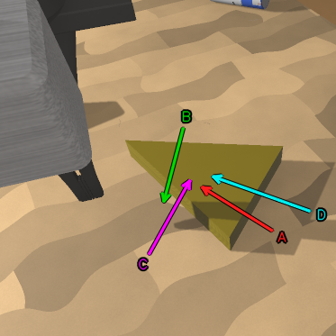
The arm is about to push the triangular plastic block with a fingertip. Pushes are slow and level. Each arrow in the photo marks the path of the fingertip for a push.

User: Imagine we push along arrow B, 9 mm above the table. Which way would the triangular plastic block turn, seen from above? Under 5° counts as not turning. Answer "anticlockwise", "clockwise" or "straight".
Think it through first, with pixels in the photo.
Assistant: The push goes from (183, 128) to (163, 201).
In the photo, it goes mostly down.
The center of mass is at (211, 178).
The push's line passes left of the center of mass.
Pushing down, left of the center of mass, turns it counterclockwise.
Answer: anticlockwise
